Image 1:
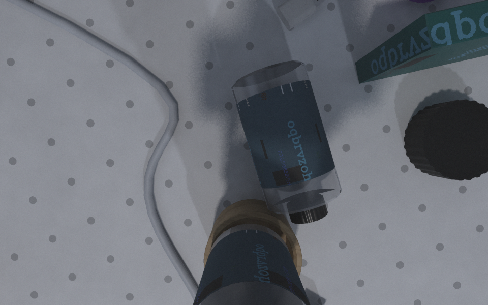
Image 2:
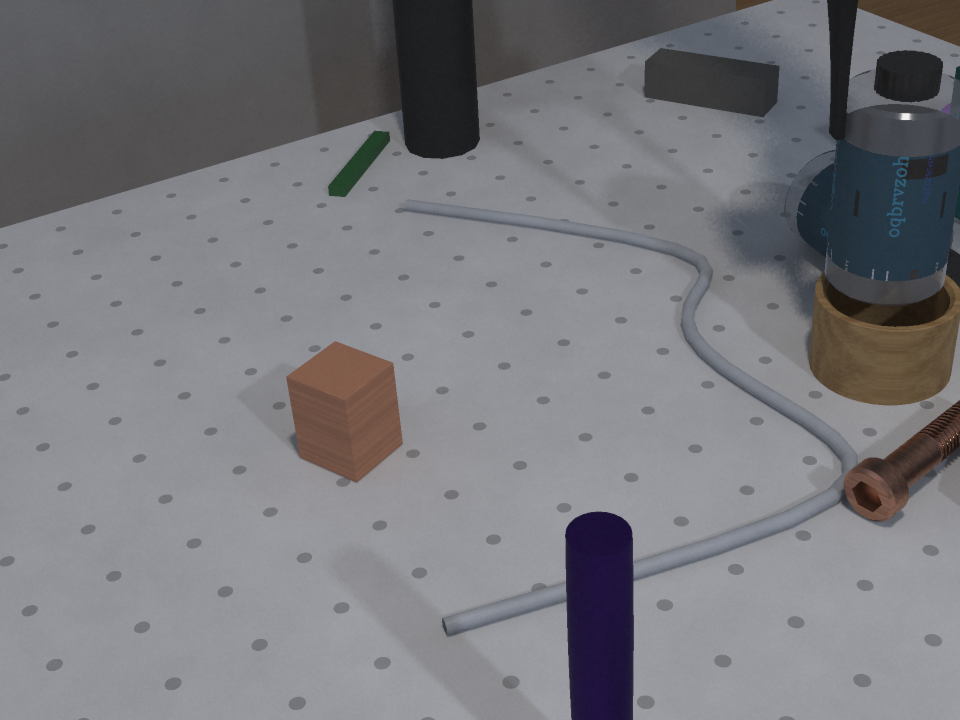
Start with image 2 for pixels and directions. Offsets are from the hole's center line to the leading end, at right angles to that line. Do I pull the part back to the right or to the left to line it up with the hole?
right

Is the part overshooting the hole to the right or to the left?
left
